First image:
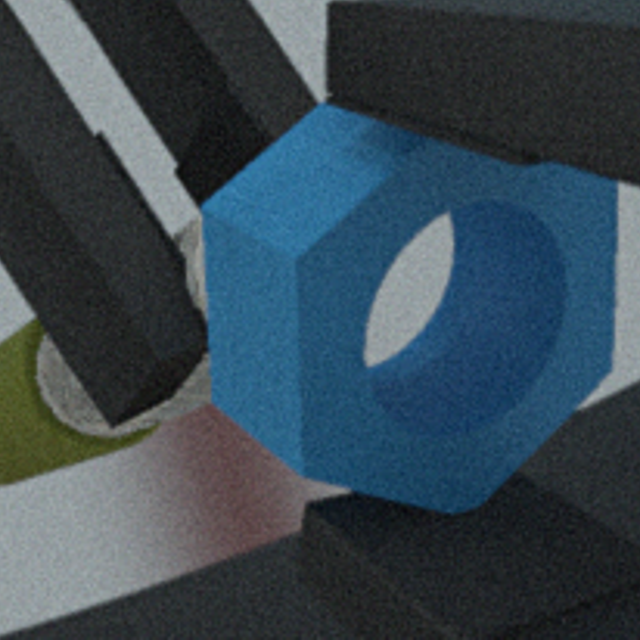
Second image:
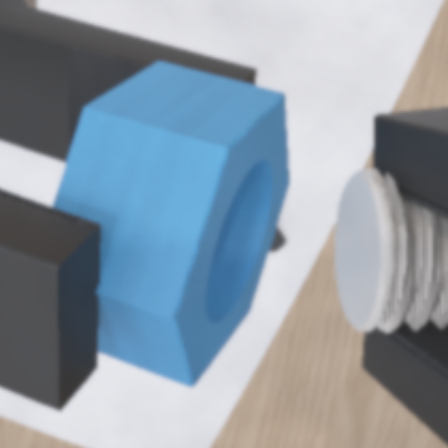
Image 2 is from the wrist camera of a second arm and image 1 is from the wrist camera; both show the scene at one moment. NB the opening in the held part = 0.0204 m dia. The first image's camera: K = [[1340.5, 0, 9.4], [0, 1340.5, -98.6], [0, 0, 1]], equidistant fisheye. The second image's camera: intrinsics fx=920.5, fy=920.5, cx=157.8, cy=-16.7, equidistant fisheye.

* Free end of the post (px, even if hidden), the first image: (287, 269)
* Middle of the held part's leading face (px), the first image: (362, 267)
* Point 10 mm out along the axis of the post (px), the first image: (332, 243)
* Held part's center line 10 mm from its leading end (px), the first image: (423, 298)
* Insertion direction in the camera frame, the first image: [-0.24, 0.48, 0.85]
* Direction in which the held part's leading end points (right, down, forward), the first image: [-0.29, -0.03, 0.96]
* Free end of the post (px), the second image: (356, 250)
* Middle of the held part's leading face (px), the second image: (241, 242)
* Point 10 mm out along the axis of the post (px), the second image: (272, 252)
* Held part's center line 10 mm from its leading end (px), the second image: (164, 218)
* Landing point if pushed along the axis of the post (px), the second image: (348, 240)
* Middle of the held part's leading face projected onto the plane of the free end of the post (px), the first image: (301, 299)
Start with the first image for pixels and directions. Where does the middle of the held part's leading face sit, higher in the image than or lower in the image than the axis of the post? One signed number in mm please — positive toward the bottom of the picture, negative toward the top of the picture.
3
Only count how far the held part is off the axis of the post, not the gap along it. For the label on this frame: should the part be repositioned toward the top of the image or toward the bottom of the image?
Top
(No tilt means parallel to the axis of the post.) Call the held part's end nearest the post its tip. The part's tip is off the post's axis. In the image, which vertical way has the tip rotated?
Up
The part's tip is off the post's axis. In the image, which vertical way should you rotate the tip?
Down
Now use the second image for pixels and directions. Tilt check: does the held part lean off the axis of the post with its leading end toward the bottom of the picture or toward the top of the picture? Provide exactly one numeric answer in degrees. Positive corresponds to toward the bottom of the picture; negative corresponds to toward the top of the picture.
17
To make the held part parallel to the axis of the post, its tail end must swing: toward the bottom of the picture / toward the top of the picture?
Down
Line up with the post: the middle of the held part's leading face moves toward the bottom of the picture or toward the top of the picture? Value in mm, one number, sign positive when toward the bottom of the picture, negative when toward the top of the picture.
1
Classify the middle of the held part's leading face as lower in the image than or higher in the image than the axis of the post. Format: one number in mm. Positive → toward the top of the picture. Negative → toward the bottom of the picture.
1
